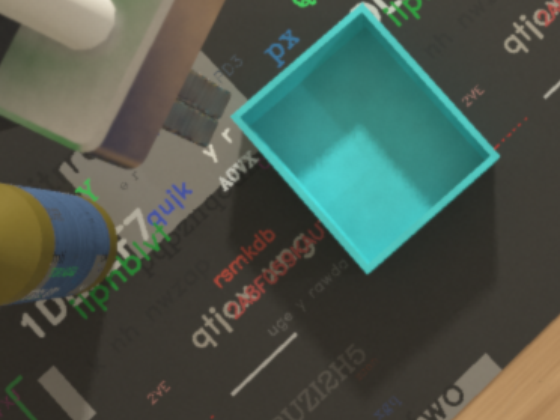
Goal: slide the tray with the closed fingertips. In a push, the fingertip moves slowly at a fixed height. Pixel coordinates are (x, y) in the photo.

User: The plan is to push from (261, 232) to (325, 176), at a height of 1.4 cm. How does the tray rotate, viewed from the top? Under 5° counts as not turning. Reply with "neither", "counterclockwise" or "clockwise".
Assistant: neither
